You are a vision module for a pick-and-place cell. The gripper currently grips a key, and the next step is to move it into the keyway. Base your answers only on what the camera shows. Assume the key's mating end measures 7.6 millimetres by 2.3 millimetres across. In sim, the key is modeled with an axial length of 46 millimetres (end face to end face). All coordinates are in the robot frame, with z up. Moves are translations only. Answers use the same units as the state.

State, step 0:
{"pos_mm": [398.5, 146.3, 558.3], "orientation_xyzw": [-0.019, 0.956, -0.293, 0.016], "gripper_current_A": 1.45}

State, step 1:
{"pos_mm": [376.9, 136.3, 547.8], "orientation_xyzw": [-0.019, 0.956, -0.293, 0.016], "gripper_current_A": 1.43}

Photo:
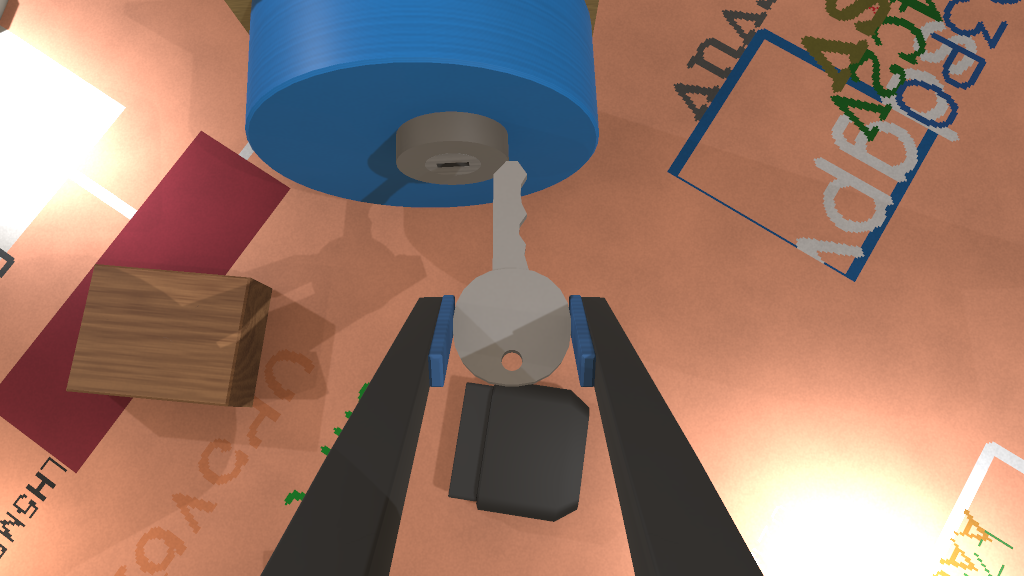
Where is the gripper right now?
[376.9, 136.3, 547.8]
